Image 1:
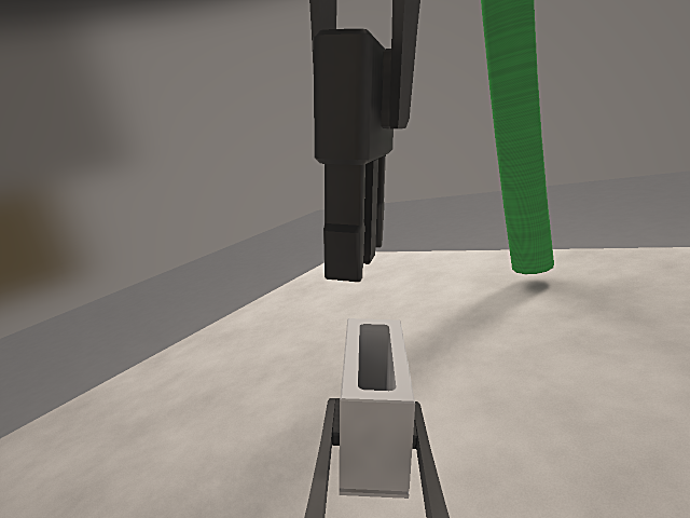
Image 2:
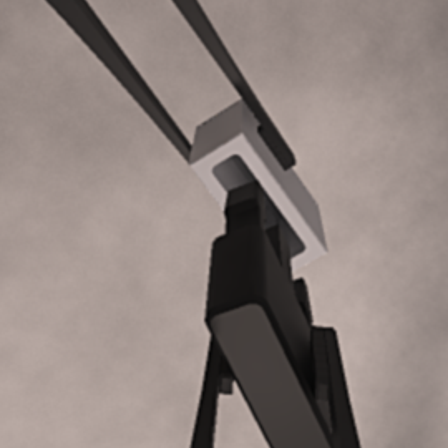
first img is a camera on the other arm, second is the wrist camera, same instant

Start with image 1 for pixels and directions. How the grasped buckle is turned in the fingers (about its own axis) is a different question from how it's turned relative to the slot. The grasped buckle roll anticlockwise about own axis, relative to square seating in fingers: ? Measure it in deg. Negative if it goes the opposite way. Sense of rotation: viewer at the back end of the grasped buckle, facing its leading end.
24

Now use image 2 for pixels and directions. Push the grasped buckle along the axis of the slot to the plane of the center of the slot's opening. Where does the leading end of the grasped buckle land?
x=265, y=184

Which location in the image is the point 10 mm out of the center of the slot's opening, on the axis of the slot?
x=260, y=229

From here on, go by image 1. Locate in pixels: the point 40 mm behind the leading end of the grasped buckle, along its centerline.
x=360, y=82

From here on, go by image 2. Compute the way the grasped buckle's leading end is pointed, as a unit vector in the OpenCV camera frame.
[0.03, -0.32, 0.95]

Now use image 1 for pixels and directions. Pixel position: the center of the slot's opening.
x=375, y=352

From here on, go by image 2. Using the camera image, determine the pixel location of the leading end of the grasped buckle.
x=268, y=240

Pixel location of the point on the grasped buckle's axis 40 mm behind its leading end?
x=274, y=365

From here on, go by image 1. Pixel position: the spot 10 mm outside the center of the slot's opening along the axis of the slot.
x=376, y=319

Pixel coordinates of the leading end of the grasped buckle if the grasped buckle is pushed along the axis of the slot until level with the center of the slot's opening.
x=354, y=362

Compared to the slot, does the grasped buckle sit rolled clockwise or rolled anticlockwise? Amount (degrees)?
Clockwise, 11°

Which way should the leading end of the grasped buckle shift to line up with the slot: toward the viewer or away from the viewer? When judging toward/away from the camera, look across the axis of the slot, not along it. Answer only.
Away

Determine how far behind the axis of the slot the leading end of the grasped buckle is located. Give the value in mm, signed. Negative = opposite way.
-5.7

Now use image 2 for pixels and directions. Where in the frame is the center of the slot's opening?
x=259, y=209

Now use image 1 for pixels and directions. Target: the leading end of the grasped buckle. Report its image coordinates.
x=357, y=259
